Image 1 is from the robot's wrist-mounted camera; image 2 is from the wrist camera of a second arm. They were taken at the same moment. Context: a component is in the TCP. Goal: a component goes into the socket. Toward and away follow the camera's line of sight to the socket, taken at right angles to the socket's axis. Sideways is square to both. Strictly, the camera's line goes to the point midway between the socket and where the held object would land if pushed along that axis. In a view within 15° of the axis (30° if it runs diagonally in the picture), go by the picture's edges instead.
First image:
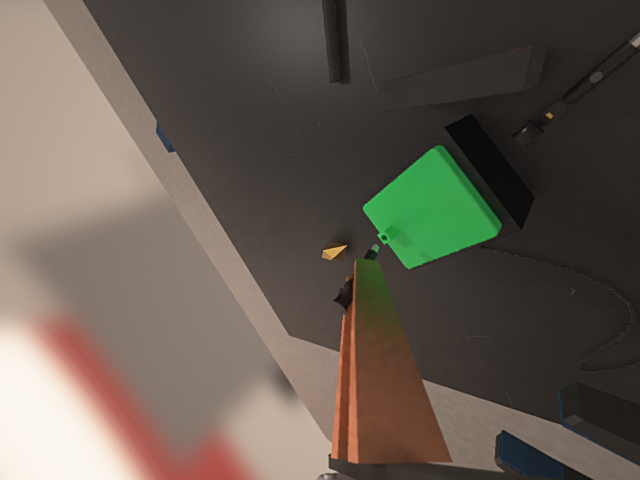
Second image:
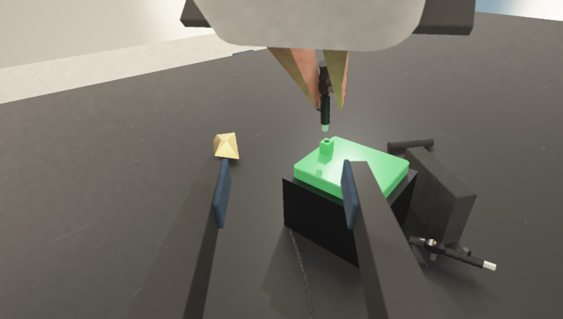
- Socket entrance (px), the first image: (383, 238)
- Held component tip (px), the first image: (376, 247)
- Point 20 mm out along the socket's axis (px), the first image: (367, 252)
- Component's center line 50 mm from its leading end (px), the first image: (341, 303)
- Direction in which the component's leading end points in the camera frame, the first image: [0.50, -0.60, 0.63]
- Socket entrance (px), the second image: (326, 141)
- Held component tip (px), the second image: (325, 129)
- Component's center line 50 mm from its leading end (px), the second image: (324, 67)
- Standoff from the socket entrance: 10 mm
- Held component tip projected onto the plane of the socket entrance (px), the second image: (324, 141)
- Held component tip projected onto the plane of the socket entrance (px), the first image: (384, 240)
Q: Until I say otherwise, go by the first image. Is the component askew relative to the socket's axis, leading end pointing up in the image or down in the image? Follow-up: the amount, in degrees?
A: Up, 11.6°
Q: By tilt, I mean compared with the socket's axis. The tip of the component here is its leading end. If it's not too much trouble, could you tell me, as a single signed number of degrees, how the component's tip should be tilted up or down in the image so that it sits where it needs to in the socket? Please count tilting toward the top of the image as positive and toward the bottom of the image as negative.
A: -11.6°
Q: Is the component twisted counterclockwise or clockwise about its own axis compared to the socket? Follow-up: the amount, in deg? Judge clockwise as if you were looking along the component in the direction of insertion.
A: Unclear from this view: somewhere between 35.0° clockwise and 5.0° counterclockwise. I'd look again from closer, or from another side.
